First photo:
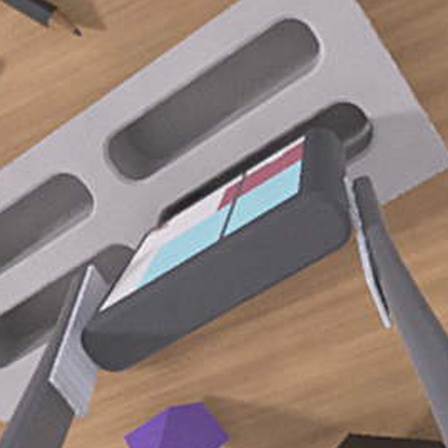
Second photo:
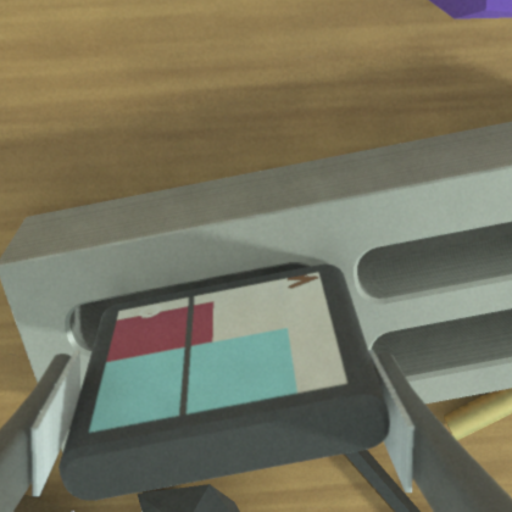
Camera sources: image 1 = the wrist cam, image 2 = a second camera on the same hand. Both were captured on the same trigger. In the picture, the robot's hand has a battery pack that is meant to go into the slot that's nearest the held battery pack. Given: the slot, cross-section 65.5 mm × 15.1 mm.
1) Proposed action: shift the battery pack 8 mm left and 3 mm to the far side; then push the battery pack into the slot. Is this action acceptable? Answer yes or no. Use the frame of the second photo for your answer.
Yes. It's already straight, so go ahead.
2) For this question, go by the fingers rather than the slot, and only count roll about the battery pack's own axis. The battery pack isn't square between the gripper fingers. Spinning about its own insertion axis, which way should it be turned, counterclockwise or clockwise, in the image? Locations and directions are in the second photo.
clockwise
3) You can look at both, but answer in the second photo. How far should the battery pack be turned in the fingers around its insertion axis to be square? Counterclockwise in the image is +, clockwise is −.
-12°
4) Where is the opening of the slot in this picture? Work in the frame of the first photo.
[263, 181]
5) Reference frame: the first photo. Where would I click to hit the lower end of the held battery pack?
[240, 199]
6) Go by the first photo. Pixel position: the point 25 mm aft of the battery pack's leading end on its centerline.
[227, 235]
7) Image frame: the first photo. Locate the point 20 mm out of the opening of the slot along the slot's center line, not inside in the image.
[256, 207]
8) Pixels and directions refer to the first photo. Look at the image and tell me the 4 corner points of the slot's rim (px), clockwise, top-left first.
[152, 219], [351, 93], [382, 141], [183, 261]
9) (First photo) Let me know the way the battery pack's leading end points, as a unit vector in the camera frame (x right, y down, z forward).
[0.10, -0.31, 0.94]
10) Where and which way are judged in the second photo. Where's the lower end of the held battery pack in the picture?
[223, 303]
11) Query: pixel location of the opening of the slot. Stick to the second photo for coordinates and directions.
[194, 310]
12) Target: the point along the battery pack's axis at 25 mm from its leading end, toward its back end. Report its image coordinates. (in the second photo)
[224, 362]
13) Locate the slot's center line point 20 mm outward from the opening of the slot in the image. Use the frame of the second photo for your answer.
[190, 357]
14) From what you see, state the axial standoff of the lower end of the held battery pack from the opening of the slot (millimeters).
0 mm
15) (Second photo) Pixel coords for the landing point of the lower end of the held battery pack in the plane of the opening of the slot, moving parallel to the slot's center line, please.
[223, 302]
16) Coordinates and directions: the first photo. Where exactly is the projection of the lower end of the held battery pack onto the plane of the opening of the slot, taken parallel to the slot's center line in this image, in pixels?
[240, 198]
